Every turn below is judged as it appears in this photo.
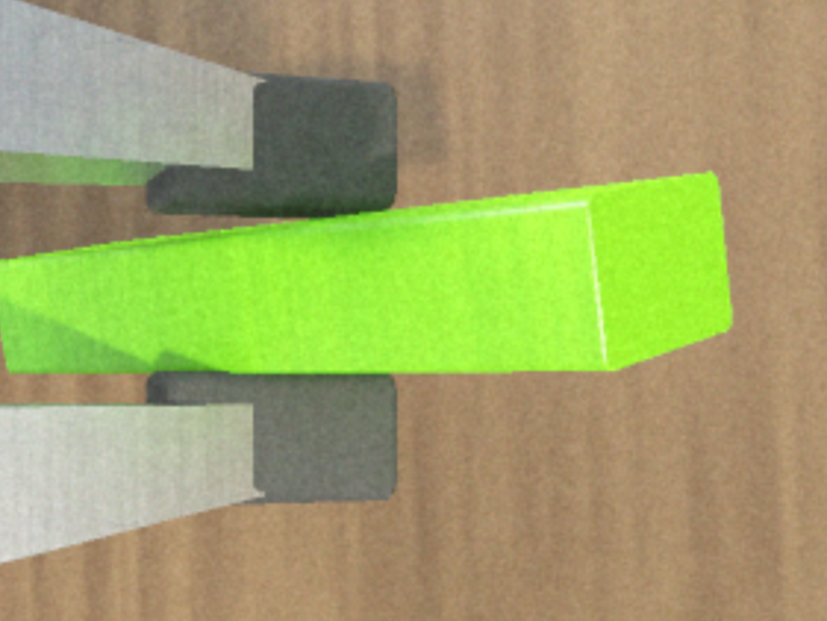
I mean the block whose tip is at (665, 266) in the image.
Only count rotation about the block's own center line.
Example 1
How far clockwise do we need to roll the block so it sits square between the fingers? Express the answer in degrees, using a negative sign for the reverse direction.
11
